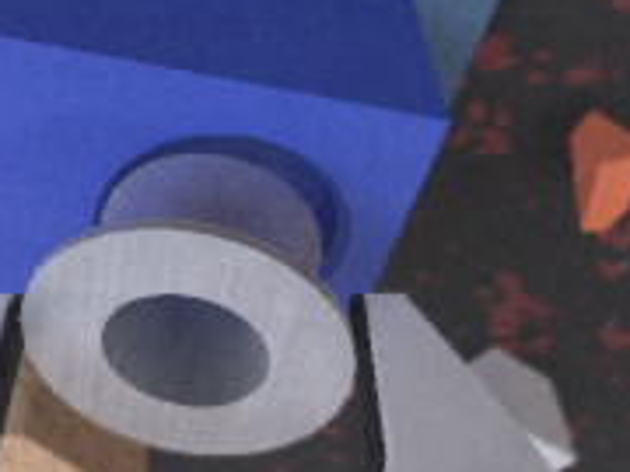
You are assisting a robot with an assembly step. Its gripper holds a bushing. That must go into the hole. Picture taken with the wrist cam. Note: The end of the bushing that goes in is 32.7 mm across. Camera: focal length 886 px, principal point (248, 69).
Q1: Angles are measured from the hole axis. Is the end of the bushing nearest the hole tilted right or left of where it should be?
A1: right

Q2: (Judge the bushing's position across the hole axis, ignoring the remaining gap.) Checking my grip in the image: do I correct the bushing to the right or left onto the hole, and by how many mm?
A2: Right, 1.6 mm

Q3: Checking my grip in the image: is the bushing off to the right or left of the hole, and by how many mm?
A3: Left, 1.6 mm

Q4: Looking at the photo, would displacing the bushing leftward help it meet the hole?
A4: No

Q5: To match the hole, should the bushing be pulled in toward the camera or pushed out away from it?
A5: Pushed out

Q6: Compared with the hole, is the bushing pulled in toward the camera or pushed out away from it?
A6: Pulled in

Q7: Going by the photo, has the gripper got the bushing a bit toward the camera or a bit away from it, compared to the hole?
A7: A bit toward the camera, 3.2 mm.
